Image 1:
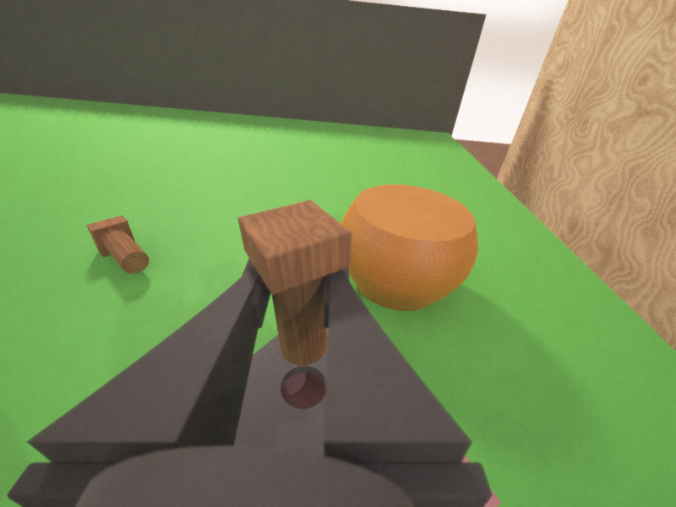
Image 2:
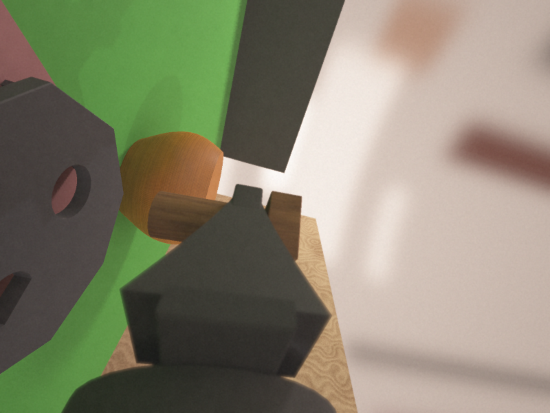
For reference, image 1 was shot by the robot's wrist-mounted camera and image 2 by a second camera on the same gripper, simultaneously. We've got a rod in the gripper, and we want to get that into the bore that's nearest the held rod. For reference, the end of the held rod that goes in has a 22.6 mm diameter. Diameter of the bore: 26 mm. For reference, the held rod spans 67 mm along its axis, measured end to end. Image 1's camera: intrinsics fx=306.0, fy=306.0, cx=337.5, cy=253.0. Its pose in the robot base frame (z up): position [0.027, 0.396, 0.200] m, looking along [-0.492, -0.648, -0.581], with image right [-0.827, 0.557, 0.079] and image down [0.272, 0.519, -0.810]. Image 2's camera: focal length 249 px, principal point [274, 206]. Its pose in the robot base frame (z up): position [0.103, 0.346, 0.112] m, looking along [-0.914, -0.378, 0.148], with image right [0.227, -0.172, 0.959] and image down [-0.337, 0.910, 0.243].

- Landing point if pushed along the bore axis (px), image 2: [70, 193]
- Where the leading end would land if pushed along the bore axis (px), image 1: [303, 389]
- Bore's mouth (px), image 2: [73, 191]
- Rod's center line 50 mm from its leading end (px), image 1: [296, 262]
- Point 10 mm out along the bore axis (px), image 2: [96, 197]
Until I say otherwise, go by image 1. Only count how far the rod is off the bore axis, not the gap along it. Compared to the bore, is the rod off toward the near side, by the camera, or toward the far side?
Toward the near side, 2.1 mm.
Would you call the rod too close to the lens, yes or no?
Yes
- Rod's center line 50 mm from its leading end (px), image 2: [259, 230]
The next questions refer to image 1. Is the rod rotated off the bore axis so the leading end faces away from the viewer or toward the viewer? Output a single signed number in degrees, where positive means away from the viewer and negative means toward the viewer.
-1
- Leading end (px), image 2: [157, 214]
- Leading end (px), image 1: [304, 345]
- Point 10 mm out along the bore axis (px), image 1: [304, 375]
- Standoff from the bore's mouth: 39.0 mm
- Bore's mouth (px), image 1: [303, 386]
